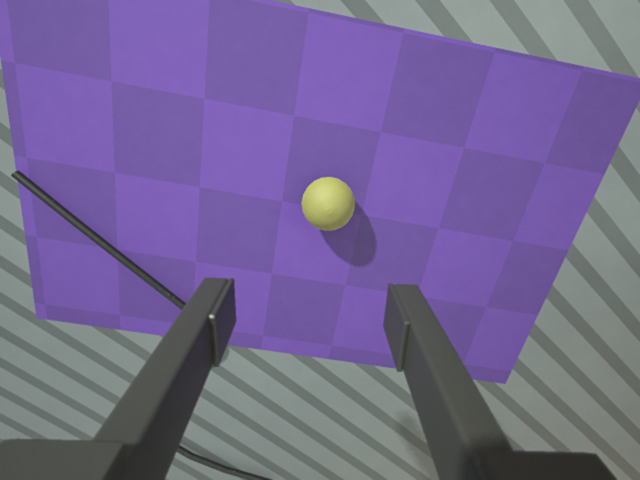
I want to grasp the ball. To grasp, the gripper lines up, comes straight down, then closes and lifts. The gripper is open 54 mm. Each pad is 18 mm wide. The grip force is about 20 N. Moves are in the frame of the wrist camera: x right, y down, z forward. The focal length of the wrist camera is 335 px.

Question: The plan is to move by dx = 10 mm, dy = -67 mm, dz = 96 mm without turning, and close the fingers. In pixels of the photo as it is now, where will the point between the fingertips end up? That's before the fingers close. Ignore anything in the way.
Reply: (329, 171)

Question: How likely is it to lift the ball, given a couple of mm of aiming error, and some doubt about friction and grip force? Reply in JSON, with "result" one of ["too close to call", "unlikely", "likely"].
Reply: {"result": "unlikely"}

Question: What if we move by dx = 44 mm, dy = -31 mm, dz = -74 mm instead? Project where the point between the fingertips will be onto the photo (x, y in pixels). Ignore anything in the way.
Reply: (607, 180)

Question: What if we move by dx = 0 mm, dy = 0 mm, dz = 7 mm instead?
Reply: (311, 298)

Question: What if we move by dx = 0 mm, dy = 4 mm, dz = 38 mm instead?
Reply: (313, 295)

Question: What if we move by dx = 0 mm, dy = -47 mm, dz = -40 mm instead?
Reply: (306, 138)

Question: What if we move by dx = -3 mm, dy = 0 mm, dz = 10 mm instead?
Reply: (302, 297)

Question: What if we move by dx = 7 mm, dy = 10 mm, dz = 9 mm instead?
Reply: (329, 324)

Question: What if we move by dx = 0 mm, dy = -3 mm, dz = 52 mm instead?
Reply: (314, 278)
